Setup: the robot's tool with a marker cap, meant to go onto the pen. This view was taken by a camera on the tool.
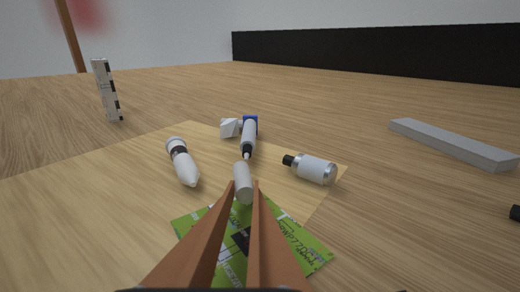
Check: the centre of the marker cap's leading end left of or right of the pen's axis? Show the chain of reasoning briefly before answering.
Leading end at [240, 168], pen at [246, 160]
Gap along the axis ≈ 14.8 mm
Pushed straight on, it lands at [241, 160]
Its miss has a component of 4.3 px left
Scale that way ≈ 1.09 px/mm
Offset = 4.3 / 1.09 = 3.9 mm
Final answer: left
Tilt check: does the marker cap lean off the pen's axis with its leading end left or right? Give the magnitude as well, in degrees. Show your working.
Leading end at [240, 168]
30 mm back along its center line: [244, 186]
If it were straight, that would be at [237, 188]
The difference has a component of 6.2 px right
At about 1.34 px/mm, that's 6.2 / 1.34 = 4.6 mm
Its back end leans asin(4.6 / 30) = 9° that way, so its leading end points left
Final answer: left, 9 deg
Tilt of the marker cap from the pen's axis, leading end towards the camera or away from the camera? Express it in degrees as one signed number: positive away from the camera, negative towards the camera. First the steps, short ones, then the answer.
Leading end at [240, 168]
30 mm back along its center line: [244, 186]
If it were straight, that would be at [237, 188]
The difference has a component of 2.3 px towards the camera
At about 1.11 px/mm, that's 2.3 / 1.11 = 2.1 mm
Its back end leans asin(2.1 / 30) = 4° that way, so its leading end points away from the camera
Final answer: 4
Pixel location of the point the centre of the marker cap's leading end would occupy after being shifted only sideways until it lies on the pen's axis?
[245, 168]
